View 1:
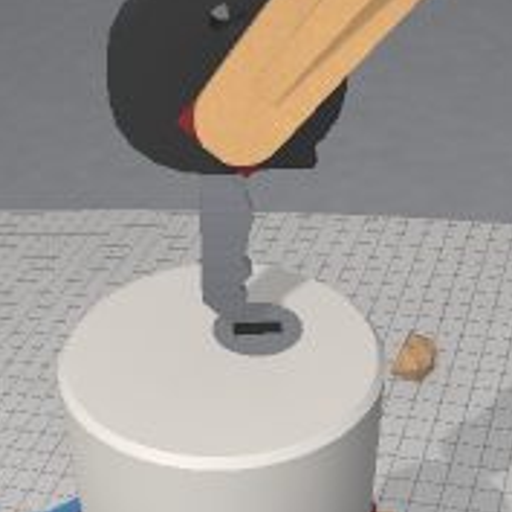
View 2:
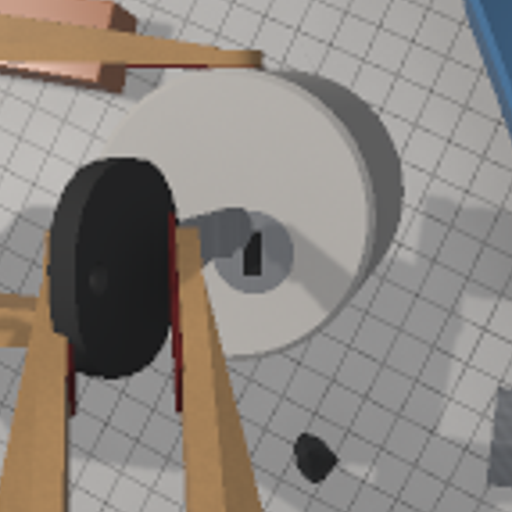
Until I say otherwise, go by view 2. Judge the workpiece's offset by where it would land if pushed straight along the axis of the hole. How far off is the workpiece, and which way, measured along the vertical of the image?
4 mm toward the top
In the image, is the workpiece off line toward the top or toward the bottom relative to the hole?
Toward the top
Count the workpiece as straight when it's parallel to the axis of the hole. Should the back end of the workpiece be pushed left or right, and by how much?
Right, 11°
